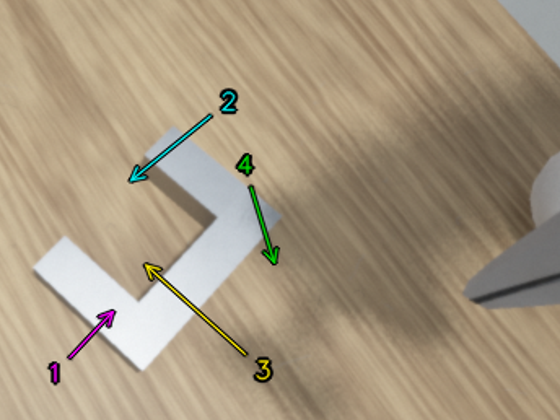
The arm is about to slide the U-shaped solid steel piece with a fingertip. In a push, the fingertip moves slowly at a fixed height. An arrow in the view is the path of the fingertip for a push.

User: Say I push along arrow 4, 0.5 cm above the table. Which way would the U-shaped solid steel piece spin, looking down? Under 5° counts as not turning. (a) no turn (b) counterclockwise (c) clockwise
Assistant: c

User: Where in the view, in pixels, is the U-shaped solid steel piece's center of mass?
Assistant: [165, 257]

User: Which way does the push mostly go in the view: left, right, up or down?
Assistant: down
